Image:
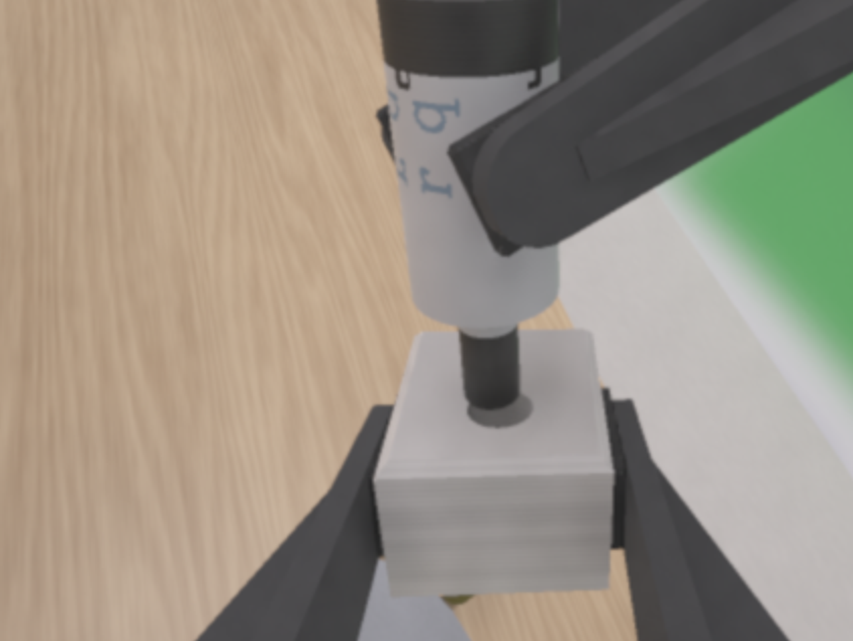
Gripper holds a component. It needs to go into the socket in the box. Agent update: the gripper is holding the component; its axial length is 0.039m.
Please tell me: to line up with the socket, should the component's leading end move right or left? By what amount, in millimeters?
0.7 mm right
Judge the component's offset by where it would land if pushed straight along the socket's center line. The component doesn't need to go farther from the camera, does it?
No, it doesn't.
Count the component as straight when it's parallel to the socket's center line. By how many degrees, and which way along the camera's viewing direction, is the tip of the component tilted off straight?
4° away from the camera
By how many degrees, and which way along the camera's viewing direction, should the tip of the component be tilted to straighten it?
4° toward the camera
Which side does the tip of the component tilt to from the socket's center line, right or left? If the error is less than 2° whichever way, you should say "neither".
neither
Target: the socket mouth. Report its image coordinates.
[500, 408]
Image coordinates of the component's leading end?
[492, 393]
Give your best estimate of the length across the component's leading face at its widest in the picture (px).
57
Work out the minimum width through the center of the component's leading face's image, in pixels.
35
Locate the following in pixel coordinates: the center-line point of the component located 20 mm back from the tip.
[481, 216]
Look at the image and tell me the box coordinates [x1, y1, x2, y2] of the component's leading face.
[463, 376, 520, 411]
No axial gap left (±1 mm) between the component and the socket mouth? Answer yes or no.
Yes
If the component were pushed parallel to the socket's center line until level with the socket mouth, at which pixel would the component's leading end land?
[492, 395]
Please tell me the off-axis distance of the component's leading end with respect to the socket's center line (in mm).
2.5
